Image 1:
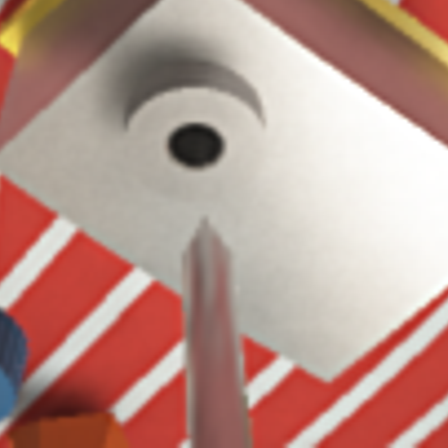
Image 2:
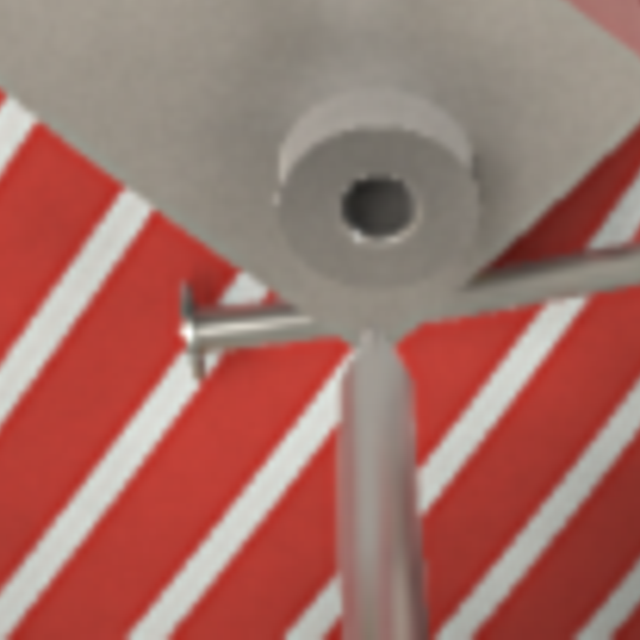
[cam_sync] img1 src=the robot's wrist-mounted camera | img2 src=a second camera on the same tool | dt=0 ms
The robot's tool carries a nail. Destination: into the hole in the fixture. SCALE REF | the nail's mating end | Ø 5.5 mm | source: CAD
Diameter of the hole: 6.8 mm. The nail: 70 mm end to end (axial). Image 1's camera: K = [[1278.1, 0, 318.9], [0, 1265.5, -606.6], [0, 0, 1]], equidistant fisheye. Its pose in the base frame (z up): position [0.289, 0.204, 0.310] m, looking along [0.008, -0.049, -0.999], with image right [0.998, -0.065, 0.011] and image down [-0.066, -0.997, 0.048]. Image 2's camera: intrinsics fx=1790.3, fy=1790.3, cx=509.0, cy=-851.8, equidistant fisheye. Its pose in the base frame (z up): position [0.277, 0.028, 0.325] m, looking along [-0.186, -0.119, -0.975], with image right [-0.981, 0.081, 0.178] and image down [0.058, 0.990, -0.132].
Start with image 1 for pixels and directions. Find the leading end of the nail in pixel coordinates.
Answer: (205, 219)
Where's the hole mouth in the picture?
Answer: (195, 147)
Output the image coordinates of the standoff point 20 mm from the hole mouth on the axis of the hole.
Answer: (197, 234)
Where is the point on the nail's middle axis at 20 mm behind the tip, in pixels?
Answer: (211, 323)
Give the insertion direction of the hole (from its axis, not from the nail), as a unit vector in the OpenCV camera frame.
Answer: [-0.10, 0.04, 0.99]
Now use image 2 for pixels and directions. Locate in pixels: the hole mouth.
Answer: (379, 210)
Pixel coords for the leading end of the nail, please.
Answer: (374, 326)
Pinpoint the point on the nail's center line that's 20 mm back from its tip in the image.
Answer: (379, 478)
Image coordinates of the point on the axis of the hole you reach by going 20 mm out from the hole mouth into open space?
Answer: (386, 333)
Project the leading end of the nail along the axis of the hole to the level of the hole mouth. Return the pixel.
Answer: (368, 216)
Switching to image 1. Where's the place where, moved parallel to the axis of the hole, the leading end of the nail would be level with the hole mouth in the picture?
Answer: (202, 142)
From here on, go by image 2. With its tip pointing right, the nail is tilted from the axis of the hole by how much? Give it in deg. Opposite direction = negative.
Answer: 1
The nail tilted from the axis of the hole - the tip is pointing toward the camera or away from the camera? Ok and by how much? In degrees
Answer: Toward, 1 degree
